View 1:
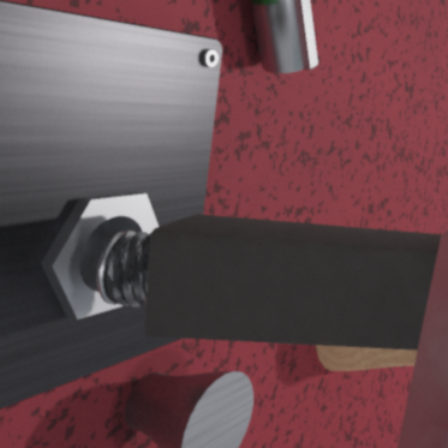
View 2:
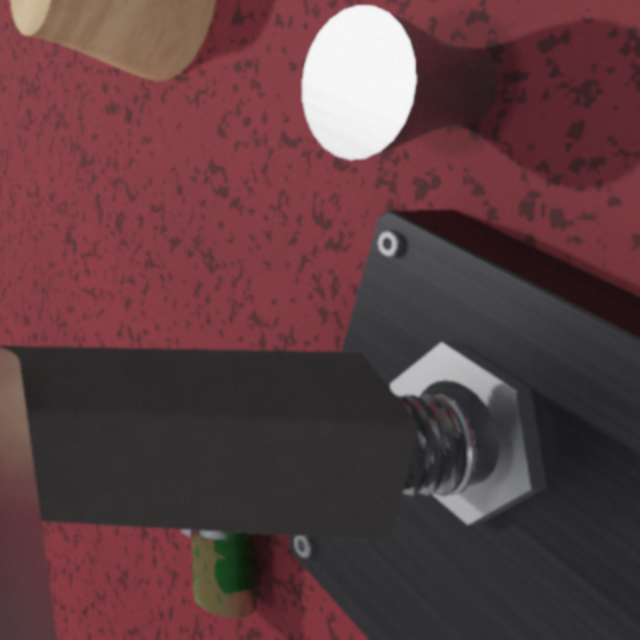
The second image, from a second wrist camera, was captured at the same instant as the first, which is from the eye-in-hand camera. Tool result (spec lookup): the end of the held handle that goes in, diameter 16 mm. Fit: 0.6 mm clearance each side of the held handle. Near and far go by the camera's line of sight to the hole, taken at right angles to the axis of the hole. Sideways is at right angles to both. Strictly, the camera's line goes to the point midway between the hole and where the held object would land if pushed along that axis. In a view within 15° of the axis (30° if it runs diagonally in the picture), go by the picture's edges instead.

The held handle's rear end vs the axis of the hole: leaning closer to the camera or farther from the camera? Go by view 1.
Farther
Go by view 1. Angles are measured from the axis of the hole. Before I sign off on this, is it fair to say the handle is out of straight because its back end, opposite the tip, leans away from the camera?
Yes
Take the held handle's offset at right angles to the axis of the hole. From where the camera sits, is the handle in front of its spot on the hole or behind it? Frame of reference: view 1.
in front
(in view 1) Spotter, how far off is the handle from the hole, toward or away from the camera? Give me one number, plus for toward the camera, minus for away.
+3 mm
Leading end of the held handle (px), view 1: (117, 267)
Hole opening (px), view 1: (113, 253)
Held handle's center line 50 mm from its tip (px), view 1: (345, 282)
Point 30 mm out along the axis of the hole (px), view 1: (220, 280)
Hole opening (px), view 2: (454, 432)
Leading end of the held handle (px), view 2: (449, 445)
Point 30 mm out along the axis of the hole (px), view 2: (308, 451)
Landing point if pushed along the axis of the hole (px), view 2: (476, 441)
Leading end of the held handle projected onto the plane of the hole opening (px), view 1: (97, 262)
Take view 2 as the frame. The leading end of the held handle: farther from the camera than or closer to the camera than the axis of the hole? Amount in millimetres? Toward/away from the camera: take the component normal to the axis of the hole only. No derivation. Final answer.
Closer, 4 mm
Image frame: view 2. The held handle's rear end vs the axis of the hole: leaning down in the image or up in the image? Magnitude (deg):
Up, 9 degrees
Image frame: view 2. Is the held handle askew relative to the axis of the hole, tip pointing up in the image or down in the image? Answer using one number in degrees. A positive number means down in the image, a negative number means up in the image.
9
